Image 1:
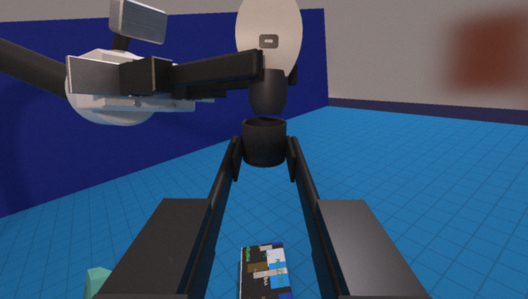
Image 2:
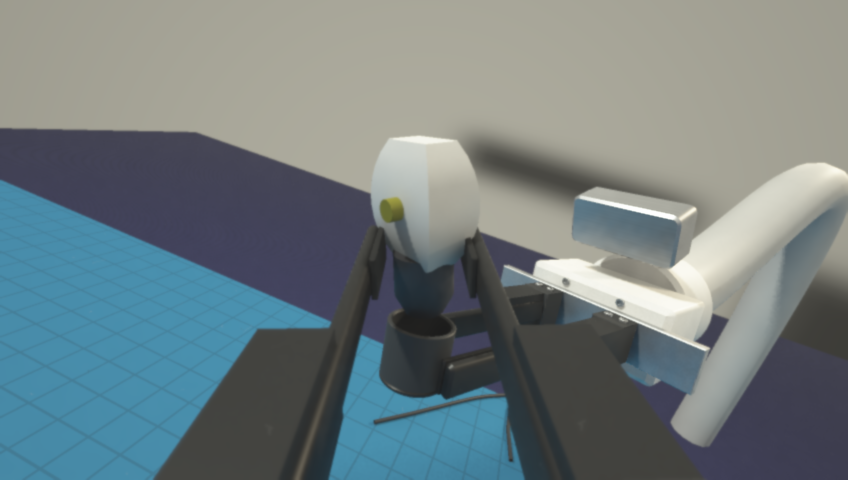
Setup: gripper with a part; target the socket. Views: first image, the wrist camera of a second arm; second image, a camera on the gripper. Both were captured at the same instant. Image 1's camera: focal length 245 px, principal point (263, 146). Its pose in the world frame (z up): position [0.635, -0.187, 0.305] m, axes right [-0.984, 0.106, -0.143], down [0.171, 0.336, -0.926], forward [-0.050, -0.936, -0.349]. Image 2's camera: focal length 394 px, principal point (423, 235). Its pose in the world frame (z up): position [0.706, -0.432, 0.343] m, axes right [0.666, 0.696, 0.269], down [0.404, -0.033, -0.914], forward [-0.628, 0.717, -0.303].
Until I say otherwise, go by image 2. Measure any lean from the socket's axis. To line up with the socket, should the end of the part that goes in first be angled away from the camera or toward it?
toward
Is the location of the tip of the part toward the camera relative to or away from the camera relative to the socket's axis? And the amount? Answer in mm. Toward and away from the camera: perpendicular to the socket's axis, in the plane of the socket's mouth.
2.4 mm away
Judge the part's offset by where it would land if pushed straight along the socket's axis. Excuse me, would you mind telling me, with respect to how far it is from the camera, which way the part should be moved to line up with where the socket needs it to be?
Nearer the camera
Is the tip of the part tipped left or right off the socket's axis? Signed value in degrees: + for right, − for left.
9.5
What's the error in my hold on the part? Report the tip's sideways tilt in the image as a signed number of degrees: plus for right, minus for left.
9.5°
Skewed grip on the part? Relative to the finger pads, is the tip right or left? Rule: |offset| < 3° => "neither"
neither
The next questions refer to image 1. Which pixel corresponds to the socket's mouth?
(264, 121)
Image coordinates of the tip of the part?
(267, 114)
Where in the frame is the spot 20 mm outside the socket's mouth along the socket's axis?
(264, 86)
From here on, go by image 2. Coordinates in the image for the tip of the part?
(424, 308)
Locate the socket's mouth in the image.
(422, 321)
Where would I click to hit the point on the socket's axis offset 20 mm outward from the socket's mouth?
(431, 271)
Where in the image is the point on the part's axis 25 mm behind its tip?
(423, 247)
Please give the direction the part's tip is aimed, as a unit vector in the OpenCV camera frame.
[0.01, 0.94, 0.34]
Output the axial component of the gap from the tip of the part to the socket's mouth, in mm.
4.4
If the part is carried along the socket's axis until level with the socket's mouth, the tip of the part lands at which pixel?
(422, 319)
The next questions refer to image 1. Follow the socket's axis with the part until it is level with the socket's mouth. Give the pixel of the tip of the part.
(267, 122)
